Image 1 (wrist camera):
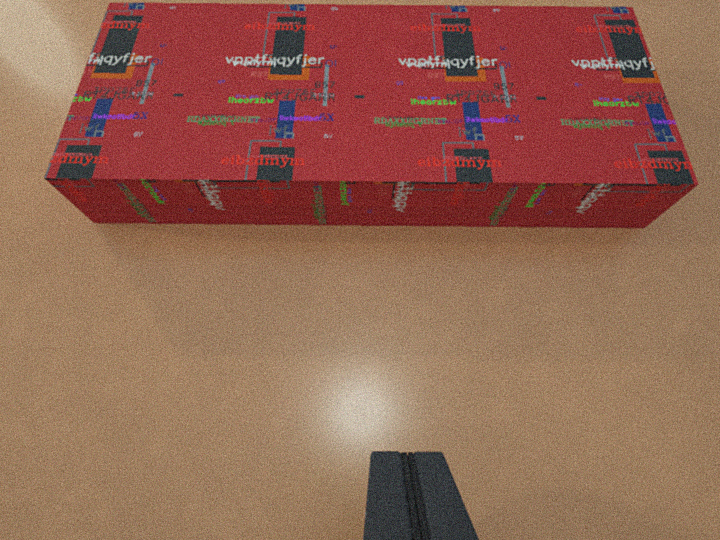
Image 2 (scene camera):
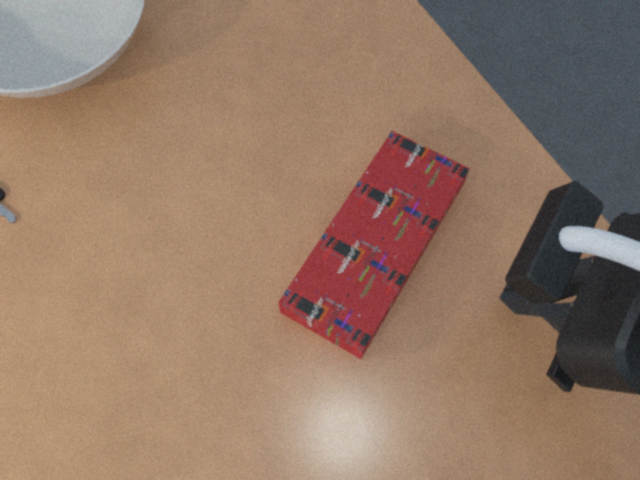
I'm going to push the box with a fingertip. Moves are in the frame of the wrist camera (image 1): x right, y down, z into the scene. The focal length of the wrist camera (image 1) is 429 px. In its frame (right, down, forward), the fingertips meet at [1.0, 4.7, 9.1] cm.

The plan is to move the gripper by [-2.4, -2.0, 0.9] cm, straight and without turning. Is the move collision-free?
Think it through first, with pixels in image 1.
Path of the gripper's tip: [405, 493] to [296, 389]
Height above the table: 1.4 cm to 1.4 cm
Nothing is in the way.
Answer: Yes
